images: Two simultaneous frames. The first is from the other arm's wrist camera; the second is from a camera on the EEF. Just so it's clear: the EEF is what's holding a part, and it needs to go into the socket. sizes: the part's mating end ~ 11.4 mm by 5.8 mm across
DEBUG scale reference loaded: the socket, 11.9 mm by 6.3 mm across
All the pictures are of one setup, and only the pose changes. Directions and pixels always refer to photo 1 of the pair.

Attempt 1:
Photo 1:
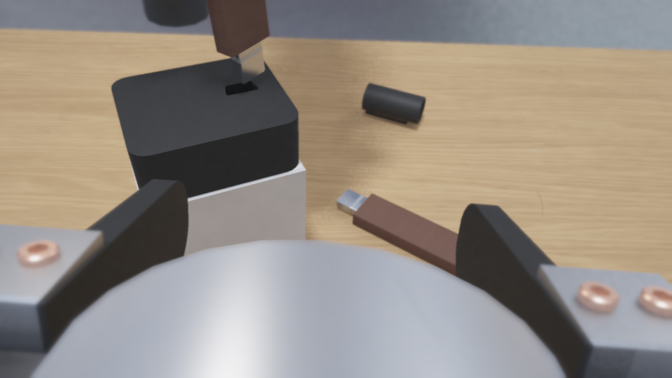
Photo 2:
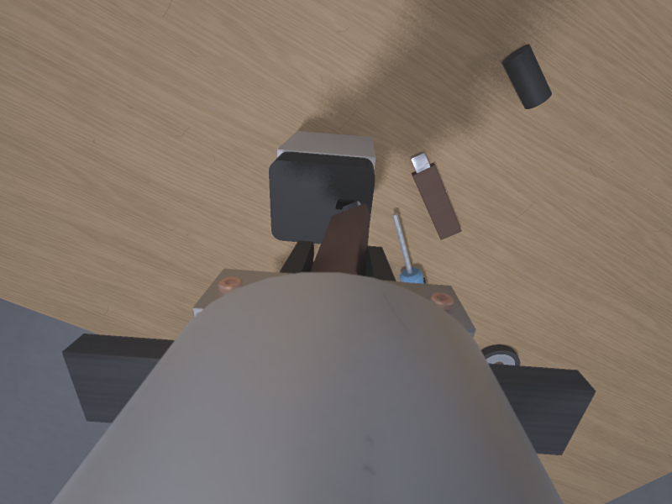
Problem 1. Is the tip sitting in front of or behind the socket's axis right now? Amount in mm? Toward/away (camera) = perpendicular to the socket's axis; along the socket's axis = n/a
1.0 mm behind
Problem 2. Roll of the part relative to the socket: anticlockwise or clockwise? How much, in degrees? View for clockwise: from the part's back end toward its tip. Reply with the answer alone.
28.6° anticlockwise
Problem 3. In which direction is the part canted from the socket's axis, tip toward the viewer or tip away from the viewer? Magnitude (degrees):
1.2° toward
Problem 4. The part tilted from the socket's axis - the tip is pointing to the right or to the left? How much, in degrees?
4.1° right
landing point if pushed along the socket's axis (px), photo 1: (249, 85)
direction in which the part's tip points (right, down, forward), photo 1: [0.04, 0.73, 0.68]

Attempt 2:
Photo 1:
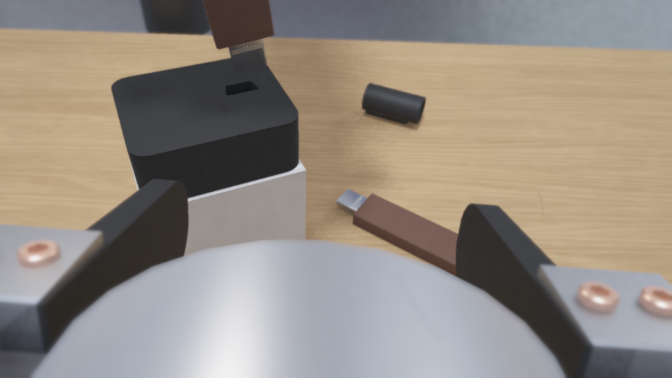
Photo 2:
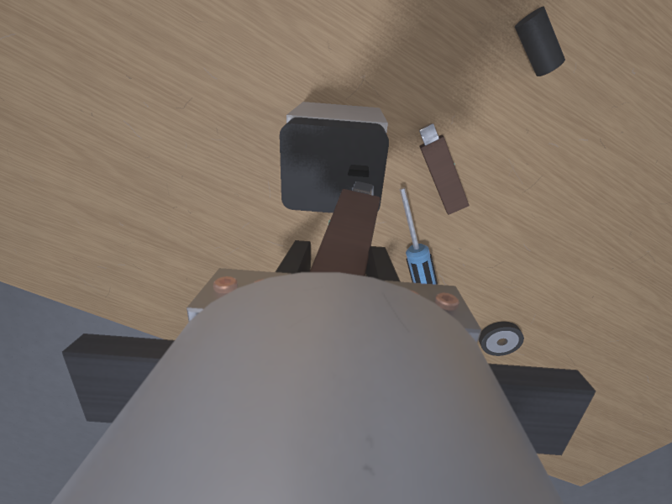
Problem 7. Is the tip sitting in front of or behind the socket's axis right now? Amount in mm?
4.0 mm in front
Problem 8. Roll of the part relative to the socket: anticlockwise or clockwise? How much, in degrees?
5.0° clockwise
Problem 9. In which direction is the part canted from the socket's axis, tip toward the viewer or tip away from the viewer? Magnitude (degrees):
11.3° away
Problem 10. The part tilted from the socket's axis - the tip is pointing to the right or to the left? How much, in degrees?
6.0° right
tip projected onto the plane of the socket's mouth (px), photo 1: (252, 93)
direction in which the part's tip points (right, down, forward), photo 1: [0.04, 0.56, 0.83]

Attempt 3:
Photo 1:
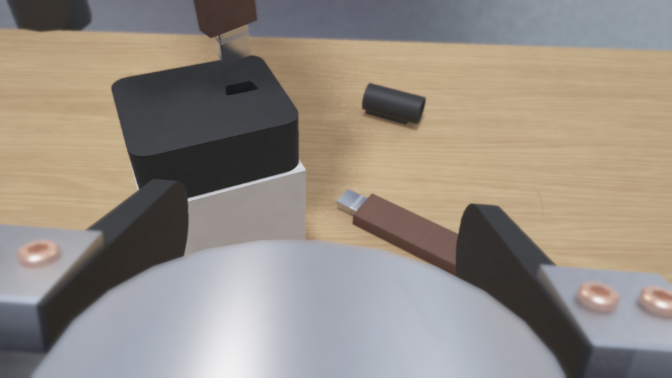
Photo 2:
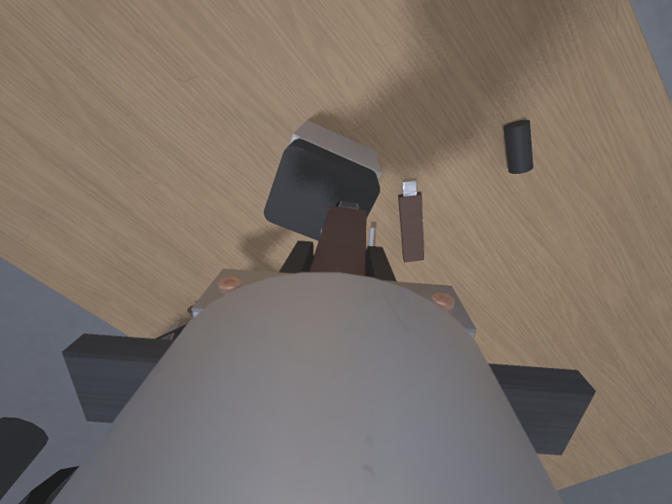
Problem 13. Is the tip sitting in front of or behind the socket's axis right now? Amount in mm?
4.8 mm behind
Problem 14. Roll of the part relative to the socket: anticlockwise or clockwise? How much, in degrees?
16.4° anticlockwise
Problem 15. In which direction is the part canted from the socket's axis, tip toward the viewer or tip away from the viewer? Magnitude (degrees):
0.9° away
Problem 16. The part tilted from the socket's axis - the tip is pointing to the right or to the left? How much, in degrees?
3.0° right
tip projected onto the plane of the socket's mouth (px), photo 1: (236, 80)
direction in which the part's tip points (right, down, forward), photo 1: [0.01, 0.71, 0.71]

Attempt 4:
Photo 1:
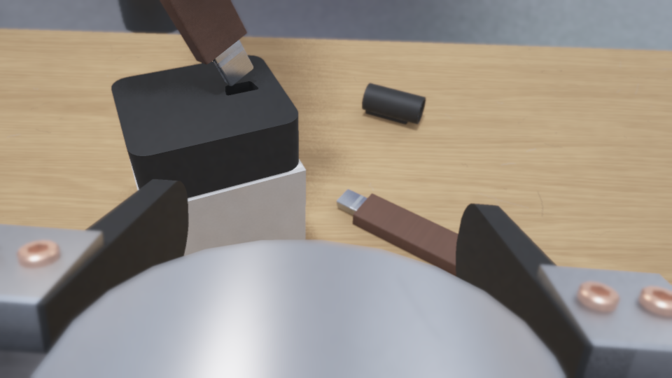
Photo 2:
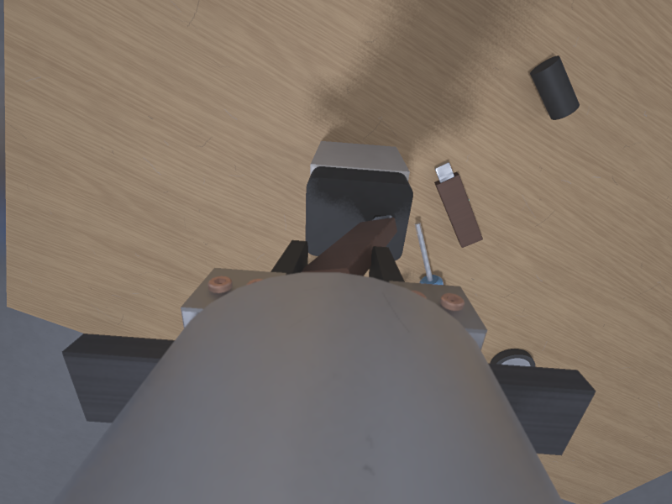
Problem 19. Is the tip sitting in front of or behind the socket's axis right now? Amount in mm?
1.6 mm behind
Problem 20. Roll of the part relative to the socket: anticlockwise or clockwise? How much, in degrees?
20.1° anticlockwise
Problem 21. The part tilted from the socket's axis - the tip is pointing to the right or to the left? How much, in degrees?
21.7° right
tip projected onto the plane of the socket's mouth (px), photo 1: (239, 85)
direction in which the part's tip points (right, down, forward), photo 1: [0.34, 0.66, 0.67]

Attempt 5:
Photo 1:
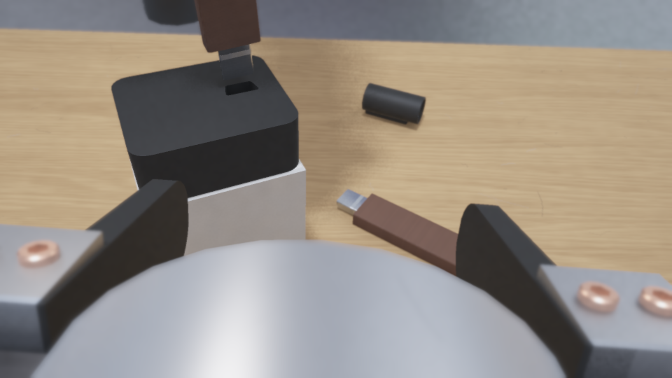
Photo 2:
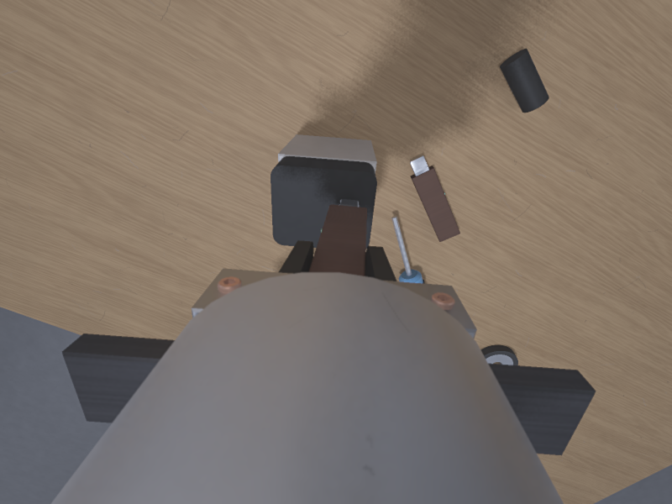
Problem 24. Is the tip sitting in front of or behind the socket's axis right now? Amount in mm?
4.2 mm behind
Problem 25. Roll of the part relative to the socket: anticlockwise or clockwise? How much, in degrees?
0.0°
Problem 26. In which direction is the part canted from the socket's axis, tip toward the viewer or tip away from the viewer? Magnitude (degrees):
0.8° away
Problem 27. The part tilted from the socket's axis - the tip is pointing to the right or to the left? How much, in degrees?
2.7° right
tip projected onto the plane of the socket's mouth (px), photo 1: (237, 81)
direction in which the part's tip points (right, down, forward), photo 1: [0.01, 0.71, 0.71]

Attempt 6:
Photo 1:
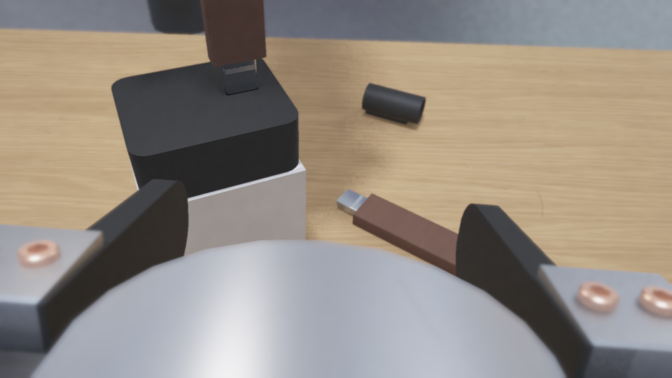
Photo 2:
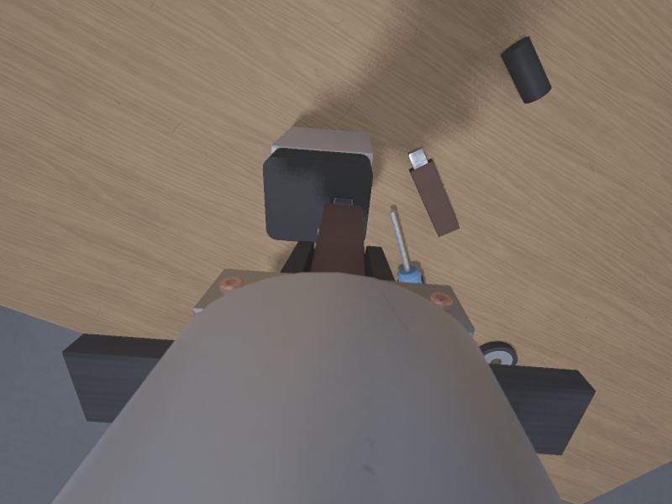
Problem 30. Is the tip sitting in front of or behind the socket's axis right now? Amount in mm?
0.0 mm
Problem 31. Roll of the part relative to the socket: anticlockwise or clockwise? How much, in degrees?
0.0°
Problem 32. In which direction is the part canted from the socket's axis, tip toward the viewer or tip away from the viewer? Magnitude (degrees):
0.0°
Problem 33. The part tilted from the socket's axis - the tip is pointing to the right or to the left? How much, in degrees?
0.0°
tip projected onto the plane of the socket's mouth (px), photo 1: (240, 87)
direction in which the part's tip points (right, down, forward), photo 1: [-0.04, 0.72, 0.69]
